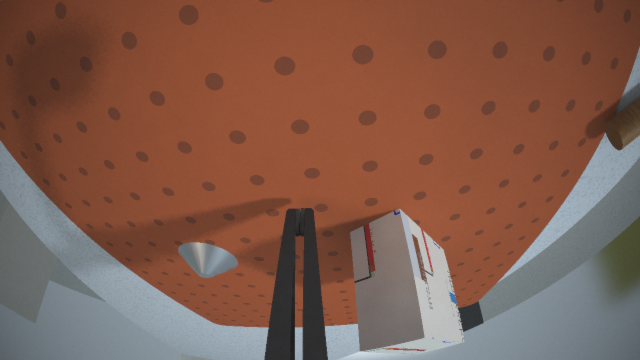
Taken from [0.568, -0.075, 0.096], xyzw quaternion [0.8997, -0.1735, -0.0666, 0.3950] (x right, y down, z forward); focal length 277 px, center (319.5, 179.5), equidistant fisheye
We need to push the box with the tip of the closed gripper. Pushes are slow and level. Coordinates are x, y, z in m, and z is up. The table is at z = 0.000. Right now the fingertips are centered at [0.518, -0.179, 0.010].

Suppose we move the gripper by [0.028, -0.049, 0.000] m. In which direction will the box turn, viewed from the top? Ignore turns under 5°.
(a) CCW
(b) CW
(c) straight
c

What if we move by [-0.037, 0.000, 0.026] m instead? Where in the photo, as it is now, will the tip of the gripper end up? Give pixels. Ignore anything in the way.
[235, 265]
